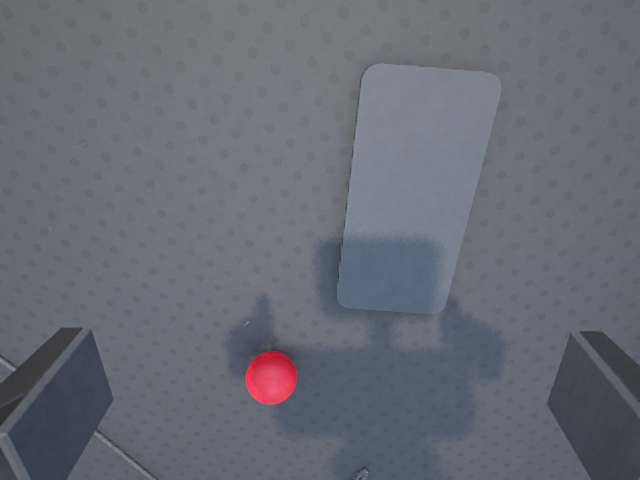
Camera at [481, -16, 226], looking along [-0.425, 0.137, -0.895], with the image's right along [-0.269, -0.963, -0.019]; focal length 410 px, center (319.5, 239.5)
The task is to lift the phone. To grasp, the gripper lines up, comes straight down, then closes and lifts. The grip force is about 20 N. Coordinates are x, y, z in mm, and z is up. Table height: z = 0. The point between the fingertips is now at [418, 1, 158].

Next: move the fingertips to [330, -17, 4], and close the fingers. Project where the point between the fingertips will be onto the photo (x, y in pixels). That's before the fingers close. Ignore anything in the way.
[392, 288]

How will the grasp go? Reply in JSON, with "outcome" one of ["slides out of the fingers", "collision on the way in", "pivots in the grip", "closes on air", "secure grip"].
{"outcome": "secure grip"}
